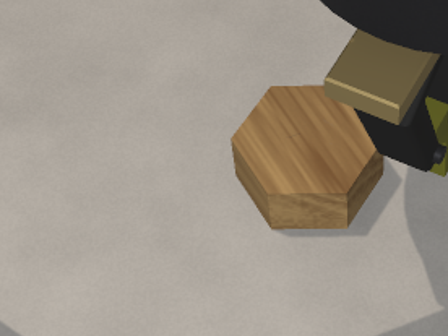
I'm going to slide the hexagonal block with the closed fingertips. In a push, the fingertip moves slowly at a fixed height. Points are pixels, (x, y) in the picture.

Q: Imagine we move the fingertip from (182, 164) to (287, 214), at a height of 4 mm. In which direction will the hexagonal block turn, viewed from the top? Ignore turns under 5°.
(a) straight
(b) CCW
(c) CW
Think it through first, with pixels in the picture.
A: In the picture, it goes mostly right.
The center of mass is at (308, 156). Projected to the push's height, it's at (309, 165).
The push's line passes below the center of mass.
Pushing right, below the center of mass, turns it counterclockwise.
Answer: b
